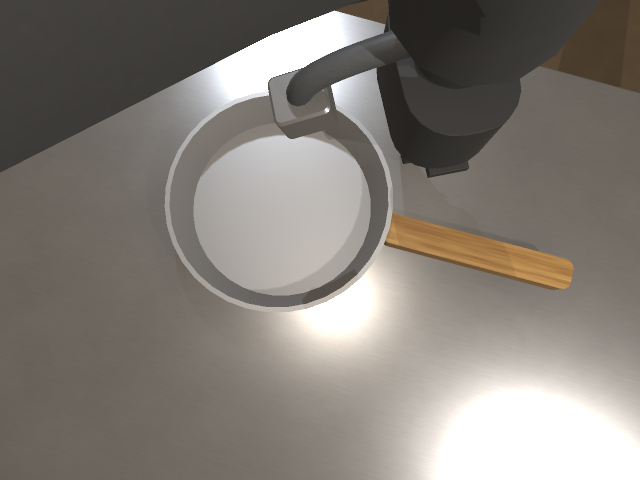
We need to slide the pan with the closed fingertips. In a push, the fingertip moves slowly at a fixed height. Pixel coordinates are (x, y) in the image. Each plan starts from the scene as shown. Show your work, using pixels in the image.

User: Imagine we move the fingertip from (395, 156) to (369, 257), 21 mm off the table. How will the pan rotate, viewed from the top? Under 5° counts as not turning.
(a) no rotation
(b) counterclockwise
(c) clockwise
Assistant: Center of mass: (294, 208)
Looking along the push, its line passes 64 mm left of the center of mass.
Pushing on the left turns it clockwise.
Answer: c

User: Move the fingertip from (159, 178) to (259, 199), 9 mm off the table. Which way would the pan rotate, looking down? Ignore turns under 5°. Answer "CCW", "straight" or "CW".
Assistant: Center of mass: (294, 208)
Looking along the push, its line passes 1 mm left of the center of mass.
That leaves almost no lever to turn it.
Answer: straight

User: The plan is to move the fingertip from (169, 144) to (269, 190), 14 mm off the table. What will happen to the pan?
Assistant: Center of mass: (294, 208)
Looking along the push, its line passes 3 mm left of the center of mass.
That leaves almost no lever to turn it.
Answer: It slides along with almost no turn.

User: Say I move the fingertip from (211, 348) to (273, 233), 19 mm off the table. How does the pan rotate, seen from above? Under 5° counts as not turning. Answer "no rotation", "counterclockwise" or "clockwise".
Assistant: Center of mass: (294, 208)
Looking along the push, its line passes 4 mm left of the center of mass.
That leaves almost no lever to turn it.
Answer: no rotation
